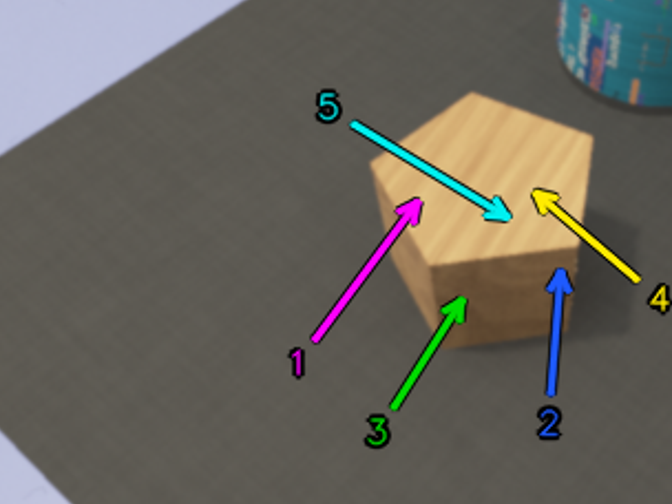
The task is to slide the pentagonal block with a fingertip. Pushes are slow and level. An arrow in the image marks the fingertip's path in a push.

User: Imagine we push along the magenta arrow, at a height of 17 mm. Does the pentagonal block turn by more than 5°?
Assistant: Yes
